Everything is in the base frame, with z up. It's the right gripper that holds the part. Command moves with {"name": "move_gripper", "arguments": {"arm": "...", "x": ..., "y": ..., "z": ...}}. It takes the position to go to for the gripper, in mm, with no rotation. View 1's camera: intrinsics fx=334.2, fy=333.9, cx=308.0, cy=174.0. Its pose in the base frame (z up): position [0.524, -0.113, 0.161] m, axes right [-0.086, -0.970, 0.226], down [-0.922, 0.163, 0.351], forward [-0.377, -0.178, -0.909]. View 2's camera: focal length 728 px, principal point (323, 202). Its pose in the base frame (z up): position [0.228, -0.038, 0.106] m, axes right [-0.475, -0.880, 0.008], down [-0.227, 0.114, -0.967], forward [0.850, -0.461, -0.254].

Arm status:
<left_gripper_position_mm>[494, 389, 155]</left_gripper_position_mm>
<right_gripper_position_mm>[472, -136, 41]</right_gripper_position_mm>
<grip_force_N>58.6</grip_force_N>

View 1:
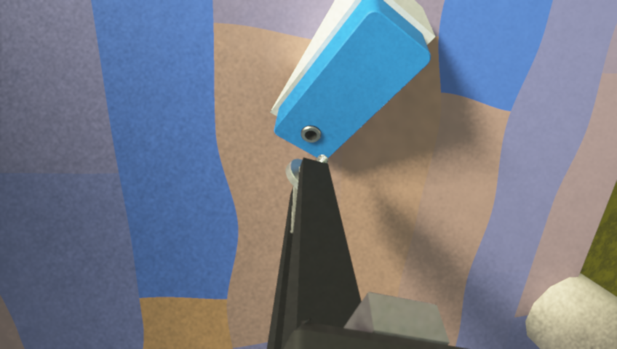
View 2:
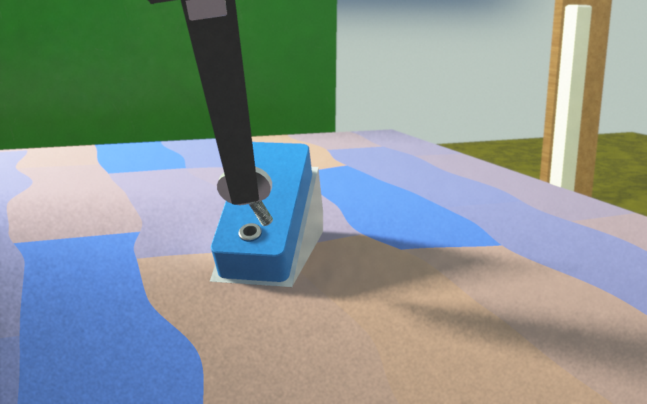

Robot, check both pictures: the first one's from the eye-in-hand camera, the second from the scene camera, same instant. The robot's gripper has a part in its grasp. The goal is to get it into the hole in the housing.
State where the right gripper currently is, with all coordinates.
[472, -136, 41]

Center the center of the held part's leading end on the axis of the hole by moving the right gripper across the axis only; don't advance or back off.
{"name": "move_gripper", "arguments": {"arm": "right", "x": 479, "y": -130, "z": 42}}
